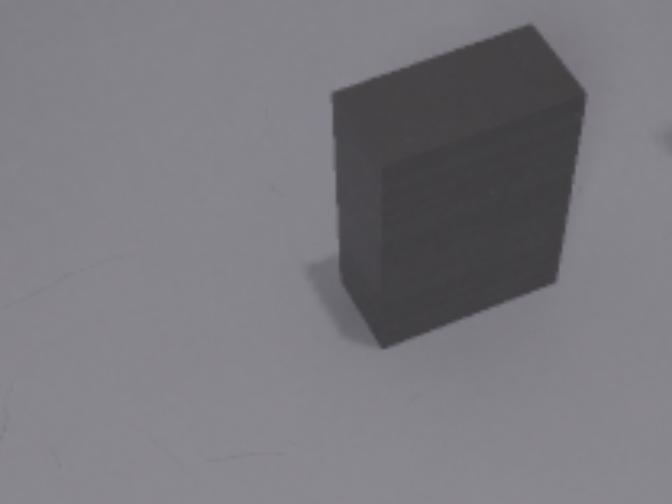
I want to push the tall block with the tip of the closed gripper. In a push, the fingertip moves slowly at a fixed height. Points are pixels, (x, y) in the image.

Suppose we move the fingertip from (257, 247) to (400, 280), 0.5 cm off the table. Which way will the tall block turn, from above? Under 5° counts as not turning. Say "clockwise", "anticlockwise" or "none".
anticlockwise
